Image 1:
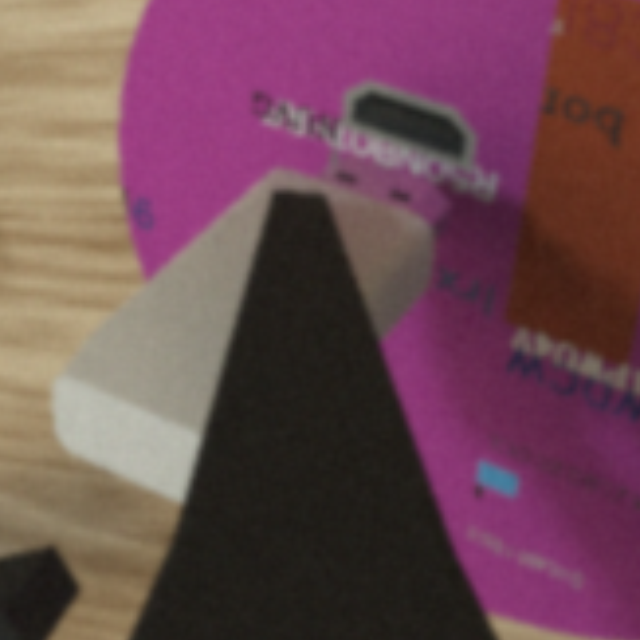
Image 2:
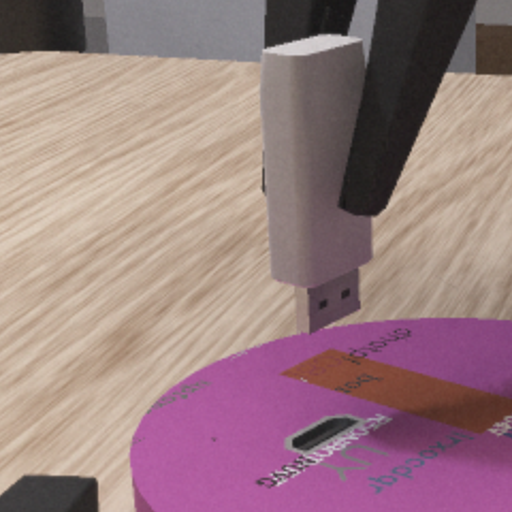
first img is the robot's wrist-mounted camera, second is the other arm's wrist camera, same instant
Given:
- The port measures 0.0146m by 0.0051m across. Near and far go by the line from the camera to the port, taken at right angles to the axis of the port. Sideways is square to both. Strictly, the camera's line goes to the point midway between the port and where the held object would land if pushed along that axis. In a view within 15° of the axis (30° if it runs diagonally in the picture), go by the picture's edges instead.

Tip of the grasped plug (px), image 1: (390, 186)
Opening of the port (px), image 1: (408, 122)
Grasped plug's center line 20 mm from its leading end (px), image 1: (295, 284)
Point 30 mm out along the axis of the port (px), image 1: (278, 252)
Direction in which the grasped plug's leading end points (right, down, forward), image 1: [0.49, -0.46, 0.74]
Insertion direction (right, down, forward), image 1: [0.48, -0.46, 0.74]
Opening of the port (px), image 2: (322, 432)
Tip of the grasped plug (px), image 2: (325, 319)
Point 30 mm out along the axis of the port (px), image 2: (315, 266)
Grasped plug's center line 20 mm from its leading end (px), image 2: (320, 206)
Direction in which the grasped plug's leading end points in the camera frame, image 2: [0.00, 0.89, 0.45]
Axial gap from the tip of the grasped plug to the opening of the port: 17.9 mm
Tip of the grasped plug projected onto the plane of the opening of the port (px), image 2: (328, 415)
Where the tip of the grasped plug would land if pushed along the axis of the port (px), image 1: (461, 111)
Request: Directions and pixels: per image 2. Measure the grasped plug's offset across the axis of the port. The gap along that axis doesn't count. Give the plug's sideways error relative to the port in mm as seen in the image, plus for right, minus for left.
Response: +1.2 mm
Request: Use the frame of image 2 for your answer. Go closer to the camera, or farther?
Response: Closer.
